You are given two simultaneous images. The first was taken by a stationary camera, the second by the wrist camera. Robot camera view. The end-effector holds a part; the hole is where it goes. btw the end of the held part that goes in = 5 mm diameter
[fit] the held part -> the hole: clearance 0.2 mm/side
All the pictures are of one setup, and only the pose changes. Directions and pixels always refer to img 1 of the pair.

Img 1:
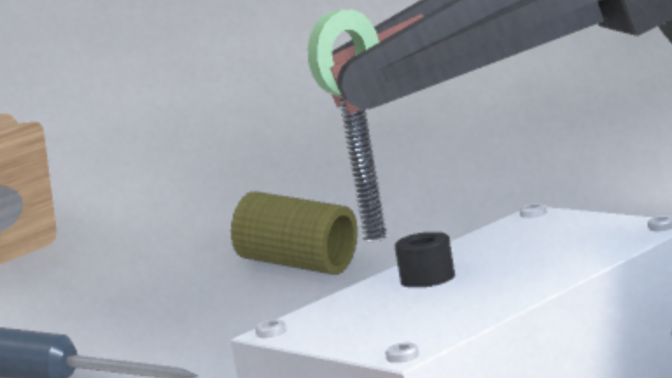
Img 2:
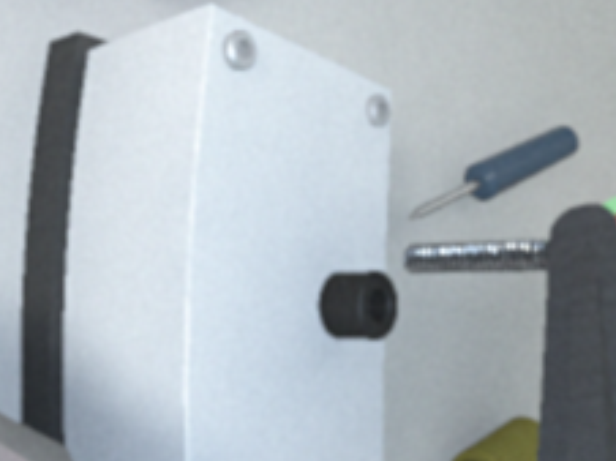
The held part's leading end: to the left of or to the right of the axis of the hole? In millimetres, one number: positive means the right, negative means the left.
-8.9
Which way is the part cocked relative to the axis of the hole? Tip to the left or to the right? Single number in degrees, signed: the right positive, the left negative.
0
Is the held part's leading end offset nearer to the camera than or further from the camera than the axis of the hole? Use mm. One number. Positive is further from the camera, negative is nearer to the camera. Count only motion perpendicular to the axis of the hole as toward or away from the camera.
-1.7

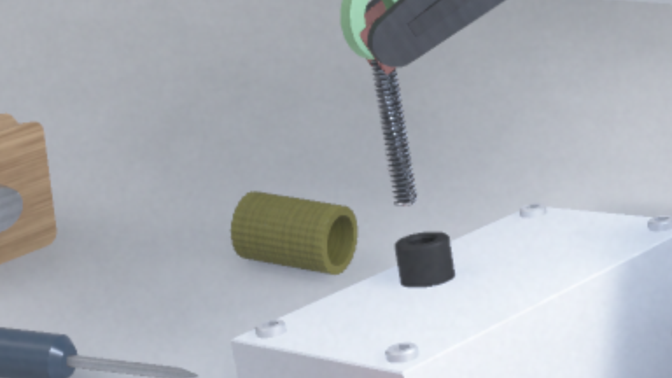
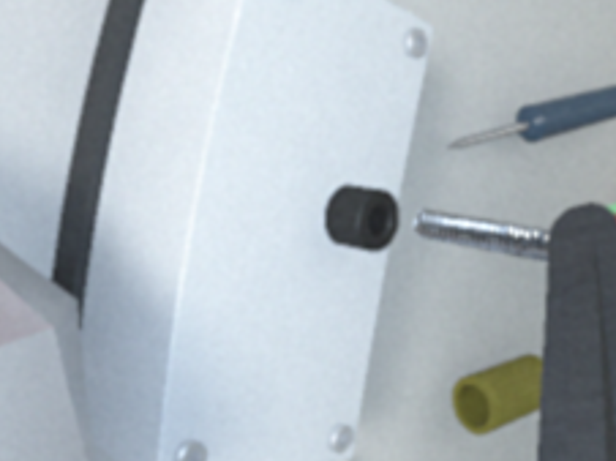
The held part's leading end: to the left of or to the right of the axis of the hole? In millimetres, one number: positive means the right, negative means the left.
-1.9
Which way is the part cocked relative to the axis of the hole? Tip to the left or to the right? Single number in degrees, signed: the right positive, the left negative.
0
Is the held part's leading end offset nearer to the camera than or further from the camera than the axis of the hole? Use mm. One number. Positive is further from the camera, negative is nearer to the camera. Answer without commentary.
0.6
